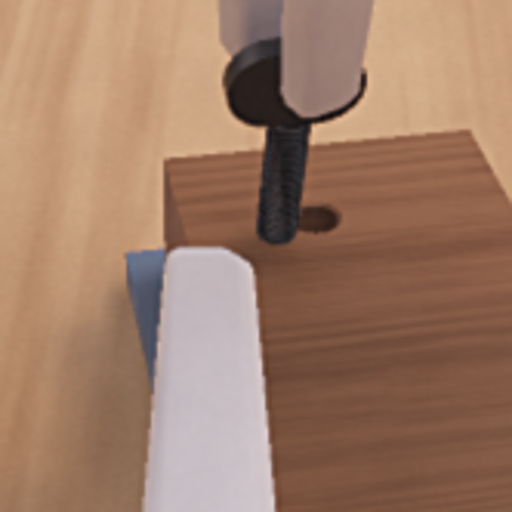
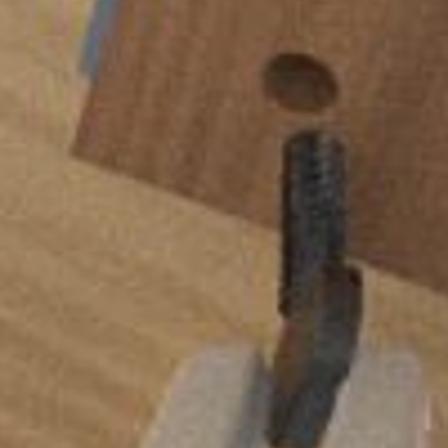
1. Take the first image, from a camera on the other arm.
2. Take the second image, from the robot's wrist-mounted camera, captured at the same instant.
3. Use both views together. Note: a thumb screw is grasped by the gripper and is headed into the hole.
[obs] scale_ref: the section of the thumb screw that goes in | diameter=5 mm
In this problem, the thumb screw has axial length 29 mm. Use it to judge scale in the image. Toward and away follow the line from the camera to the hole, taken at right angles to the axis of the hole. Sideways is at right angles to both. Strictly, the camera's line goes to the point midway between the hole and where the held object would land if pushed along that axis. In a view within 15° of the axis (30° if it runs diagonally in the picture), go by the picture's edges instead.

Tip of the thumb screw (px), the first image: [276, 230]
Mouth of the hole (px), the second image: [299, 86]
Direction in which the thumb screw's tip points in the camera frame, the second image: [-0.16, -0.64, 0.75]
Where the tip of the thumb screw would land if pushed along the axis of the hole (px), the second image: [314, 146]
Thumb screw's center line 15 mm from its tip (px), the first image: [287, 138]

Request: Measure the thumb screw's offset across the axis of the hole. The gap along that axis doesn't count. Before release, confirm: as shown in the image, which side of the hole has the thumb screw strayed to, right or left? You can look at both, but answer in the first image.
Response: Left

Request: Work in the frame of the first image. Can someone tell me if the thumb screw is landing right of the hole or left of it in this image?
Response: It's landing left of it.
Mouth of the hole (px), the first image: [314, 217]
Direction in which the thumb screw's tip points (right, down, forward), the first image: [-0.09, 0.73, 0.67]

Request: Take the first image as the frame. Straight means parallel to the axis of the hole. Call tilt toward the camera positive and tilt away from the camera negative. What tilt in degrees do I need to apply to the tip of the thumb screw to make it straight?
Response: +13°

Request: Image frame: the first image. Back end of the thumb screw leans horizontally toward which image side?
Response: Right
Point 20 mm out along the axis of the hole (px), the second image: [231, 238]
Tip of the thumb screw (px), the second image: [312, 150]
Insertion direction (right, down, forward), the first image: [-0.03, 0.87, 0.49]
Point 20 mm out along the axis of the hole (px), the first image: [319, 68]
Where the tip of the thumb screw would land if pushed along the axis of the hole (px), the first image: [276, 235]

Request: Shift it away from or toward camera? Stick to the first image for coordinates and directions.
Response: Away

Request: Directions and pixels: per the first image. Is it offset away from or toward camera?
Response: Toward
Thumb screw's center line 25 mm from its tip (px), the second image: [311, 371]
